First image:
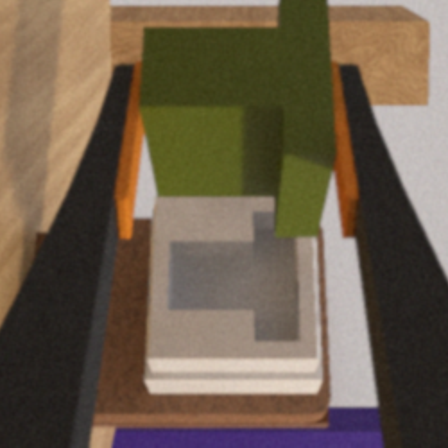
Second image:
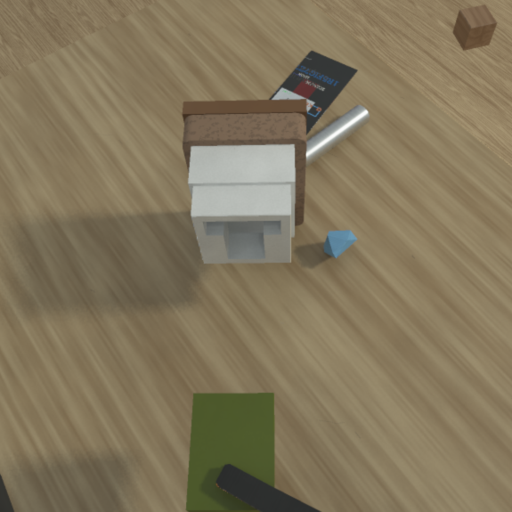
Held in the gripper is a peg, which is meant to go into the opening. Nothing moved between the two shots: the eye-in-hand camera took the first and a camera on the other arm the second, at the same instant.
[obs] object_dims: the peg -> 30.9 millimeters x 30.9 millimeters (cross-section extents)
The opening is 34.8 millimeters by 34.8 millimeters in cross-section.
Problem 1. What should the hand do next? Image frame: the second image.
It's lined up and straight, so slide it straight in.
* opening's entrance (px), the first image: [233, 274]
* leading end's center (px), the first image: [236, 161]
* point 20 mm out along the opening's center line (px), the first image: [233, 252]
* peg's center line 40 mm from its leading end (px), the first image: [236, 69]
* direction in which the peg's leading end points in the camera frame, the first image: [0.00, 0.50, 0.86]
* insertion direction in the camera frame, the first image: [0.00, 0.51, 0.86]
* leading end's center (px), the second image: [236, 403]
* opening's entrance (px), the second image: [244, 241]
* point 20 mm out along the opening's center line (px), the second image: [243, 279]
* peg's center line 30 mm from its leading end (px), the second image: [234, 482]
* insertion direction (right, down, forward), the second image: [0.01, -0.88, 0.48]
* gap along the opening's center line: 77.2 mm
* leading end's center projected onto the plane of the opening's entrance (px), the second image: [241, 240]
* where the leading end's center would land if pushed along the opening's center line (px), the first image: [236, 270]

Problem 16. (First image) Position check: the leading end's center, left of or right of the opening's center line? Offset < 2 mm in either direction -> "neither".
neither
